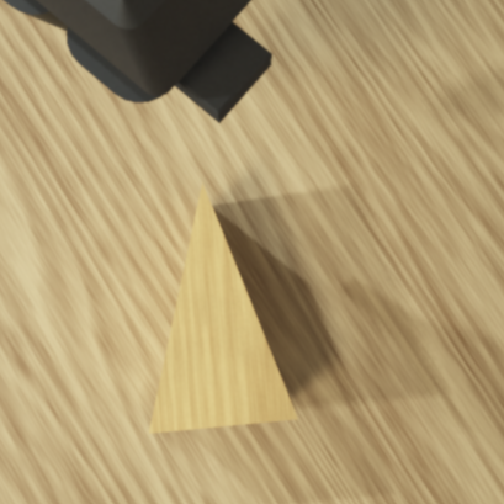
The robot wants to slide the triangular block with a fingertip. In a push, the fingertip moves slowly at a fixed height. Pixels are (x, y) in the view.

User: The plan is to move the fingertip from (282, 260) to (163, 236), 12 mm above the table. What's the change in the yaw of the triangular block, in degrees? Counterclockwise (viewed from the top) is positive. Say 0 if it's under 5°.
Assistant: 32
